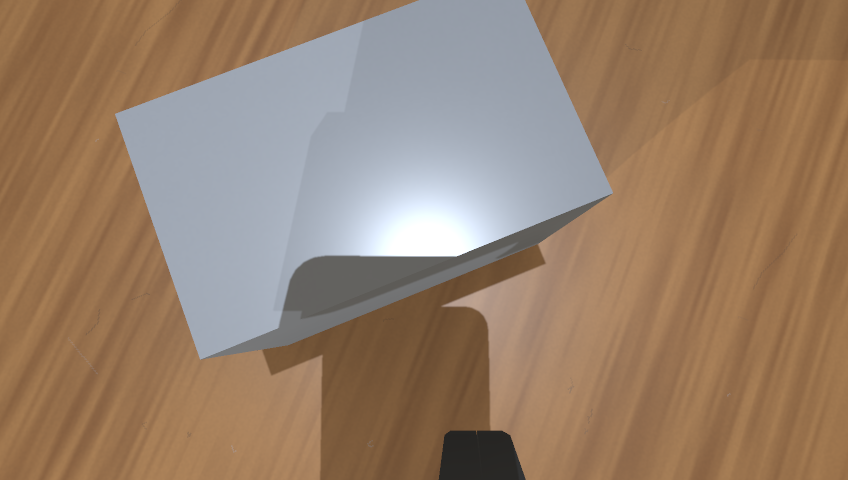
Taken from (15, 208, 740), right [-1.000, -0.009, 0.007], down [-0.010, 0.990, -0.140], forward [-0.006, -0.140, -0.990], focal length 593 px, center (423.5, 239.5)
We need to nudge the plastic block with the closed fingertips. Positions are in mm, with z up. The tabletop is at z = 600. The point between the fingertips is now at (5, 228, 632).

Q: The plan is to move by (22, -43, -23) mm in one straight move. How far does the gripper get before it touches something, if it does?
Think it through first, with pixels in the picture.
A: Path of the gripper's tip: (475, 439) to (366, 217)
Height above the table: 32 mm to 9 mm
After 30 mm, a finger hits the plastic block at (381, 298).
Answer: About 30 mm

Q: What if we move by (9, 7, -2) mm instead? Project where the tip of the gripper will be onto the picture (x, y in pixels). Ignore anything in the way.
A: (421, 477)
